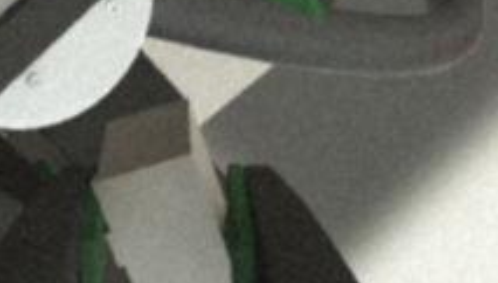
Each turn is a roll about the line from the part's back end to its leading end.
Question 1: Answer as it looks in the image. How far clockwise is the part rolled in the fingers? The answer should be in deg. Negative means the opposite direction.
-19
